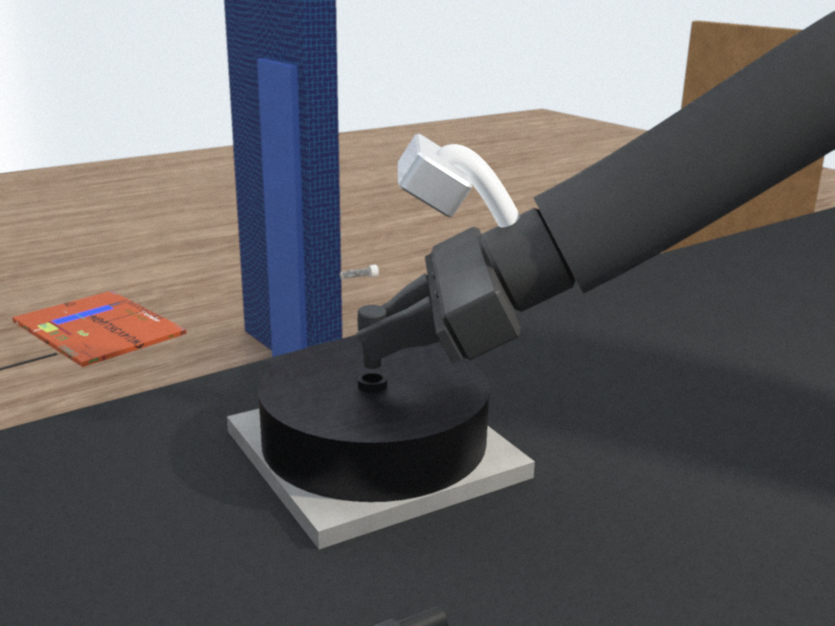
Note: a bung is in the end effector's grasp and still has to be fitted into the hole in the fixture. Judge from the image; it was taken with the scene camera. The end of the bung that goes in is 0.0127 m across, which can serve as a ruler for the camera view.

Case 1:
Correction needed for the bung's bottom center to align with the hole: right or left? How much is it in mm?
0 mm
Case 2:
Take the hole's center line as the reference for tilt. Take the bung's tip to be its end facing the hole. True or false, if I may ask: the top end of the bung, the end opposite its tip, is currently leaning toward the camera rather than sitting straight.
True
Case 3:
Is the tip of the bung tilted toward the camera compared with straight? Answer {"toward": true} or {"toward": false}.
{"toward": false}
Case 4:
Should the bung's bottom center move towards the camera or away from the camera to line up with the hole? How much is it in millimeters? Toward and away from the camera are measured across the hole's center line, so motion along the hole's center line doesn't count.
2 mm towards
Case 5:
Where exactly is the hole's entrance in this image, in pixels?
(372, 377)
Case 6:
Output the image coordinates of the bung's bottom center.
(372, 364)
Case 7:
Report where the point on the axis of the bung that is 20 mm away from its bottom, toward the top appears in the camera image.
(371, 336)
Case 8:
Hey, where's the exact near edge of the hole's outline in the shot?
(372, 382)
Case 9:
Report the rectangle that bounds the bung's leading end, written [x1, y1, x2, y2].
[362, 360, 381, 369]
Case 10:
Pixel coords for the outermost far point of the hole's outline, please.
(372, 373)
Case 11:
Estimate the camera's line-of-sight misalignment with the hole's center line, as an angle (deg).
64
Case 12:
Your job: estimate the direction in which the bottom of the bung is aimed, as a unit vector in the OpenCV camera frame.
[-0.01, 0.90, 0.44]
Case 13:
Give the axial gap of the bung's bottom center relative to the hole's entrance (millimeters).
8
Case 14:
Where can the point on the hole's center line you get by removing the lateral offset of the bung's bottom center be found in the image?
(372, 366)
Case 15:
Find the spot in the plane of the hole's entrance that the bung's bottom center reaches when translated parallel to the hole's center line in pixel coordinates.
(372, 376)
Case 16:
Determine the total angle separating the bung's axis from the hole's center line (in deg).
4
